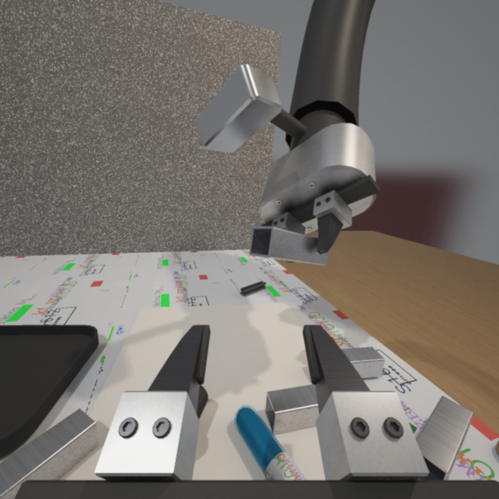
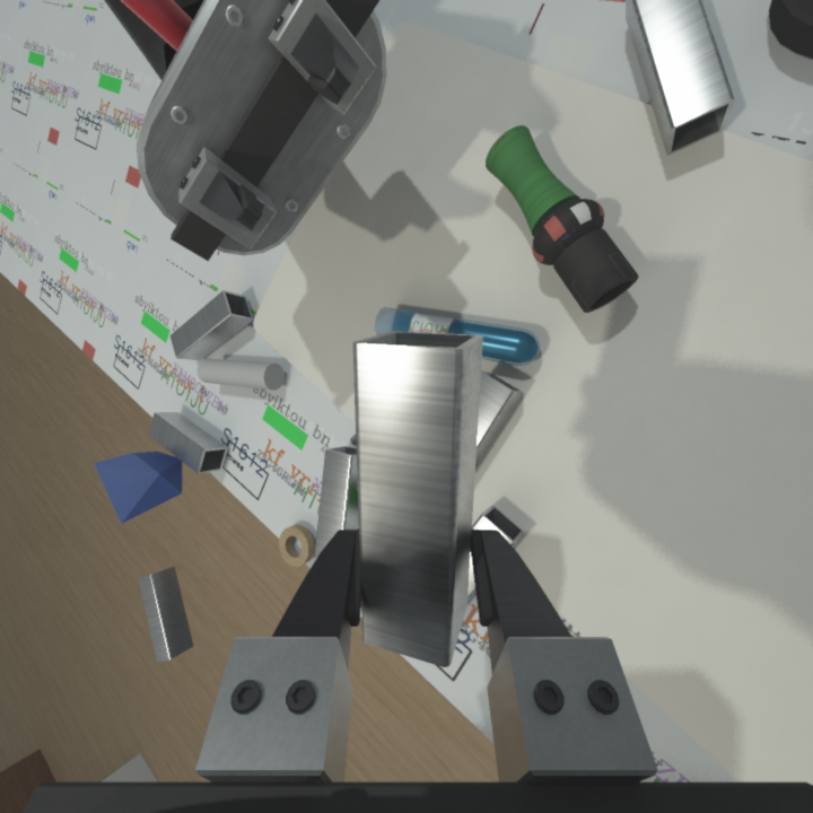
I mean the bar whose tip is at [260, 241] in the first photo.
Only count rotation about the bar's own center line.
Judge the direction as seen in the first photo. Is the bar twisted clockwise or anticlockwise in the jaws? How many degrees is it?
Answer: 19 deg clockwise
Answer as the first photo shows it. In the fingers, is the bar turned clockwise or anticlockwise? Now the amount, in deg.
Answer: 19 deg clockwise
